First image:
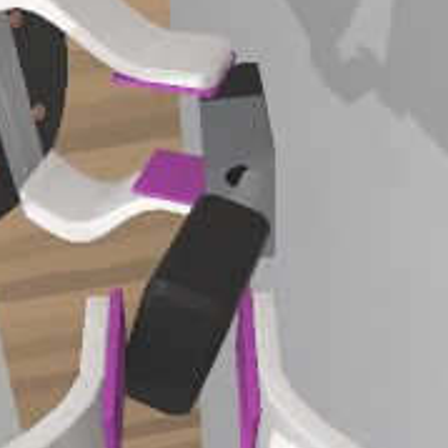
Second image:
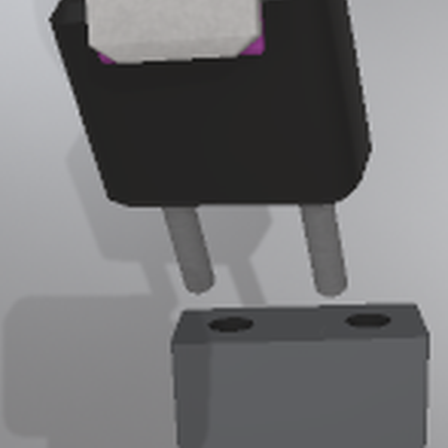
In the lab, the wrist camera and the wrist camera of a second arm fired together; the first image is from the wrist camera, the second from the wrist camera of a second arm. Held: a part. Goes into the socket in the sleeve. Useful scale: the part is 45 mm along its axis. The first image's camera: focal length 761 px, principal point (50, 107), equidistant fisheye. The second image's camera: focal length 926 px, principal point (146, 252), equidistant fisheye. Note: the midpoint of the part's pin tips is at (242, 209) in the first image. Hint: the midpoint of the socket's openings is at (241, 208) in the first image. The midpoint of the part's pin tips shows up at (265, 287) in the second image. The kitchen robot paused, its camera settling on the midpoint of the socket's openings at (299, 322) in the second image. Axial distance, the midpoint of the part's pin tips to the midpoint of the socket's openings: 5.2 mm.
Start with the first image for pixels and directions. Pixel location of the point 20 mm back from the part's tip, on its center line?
(213, 269)
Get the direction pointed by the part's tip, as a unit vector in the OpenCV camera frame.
[0.47, -0.47, 0.75]
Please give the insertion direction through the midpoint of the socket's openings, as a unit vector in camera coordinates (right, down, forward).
[0.11, -0.59, 0.80]
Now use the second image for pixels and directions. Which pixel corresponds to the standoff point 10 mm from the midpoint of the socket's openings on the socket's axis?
(297, 252)
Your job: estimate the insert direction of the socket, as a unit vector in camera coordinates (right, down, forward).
[0.07, 0.97, 0.24]
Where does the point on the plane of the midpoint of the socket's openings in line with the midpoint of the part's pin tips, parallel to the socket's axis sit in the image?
(266, 323)
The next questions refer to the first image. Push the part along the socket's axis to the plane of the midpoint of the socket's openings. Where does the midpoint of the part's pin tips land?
(240, 193)
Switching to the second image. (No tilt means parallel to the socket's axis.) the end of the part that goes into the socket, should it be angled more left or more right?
left
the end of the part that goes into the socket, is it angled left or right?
right
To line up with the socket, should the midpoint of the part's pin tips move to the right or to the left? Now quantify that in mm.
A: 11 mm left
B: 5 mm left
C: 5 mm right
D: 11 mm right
C
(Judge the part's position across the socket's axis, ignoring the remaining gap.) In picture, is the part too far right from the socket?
No
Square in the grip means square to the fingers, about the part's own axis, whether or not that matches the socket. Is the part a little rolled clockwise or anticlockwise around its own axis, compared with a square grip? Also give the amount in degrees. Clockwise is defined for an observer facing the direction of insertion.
14° clockwise
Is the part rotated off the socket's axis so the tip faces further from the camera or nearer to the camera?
further
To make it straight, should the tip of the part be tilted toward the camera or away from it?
The tip should be tilted 20° toward the camera.
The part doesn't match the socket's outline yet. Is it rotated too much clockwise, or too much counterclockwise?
It's rotated too much clockwise.
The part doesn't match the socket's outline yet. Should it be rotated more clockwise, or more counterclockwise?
It should be rotated more counterclockwise.
